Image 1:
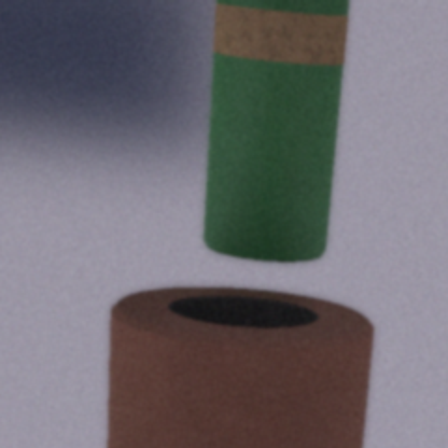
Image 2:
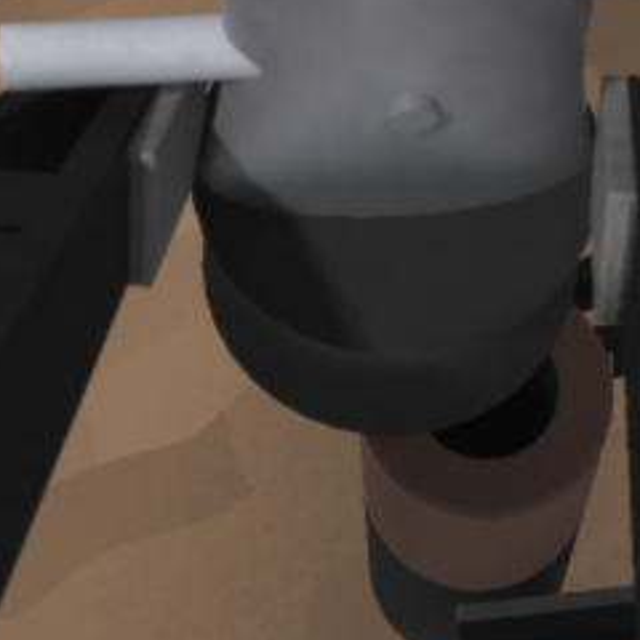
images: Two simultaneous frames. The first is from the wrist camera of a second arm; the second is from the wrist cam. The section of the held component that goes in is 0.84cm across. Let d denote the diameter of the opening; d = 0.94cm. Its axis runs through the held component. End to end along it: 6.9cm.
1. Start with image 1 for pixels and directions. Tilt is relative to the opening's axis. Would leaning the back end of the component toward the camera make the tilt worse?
Yes
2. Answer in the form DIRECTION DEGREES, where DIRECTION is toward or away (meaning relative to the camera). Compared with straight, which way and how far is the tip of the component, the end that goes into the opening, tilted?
away 2
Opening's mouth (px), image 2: (486, 387)
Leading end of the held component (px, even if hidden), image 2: (382, 370)
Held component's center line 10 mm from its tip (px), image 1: (276, 94)
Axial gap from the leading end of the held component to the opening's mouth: 2.9 mm
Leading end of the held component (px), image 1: (264, 249)
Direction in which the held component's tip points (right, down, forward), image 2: [-0.09, 0.52, 0.85]
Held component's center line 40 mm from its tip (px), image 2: (405, 72)
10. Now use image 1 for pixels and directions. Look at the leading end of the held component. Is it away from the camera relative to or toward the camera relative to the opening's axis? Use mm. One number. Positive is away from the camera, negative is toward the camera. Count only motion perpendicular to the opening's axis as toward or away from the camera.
+6.7
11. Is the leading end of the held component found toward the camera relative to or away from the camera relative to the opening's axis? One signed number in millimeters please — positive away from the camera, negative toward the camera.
+6.7
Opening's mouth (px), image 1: (243, 311)
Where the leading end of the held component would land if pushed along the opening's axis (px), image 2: (382, 385)
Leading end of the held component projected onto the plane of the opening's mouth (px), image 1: (261, 292)
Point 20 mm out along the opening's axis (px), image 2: (498, 273)
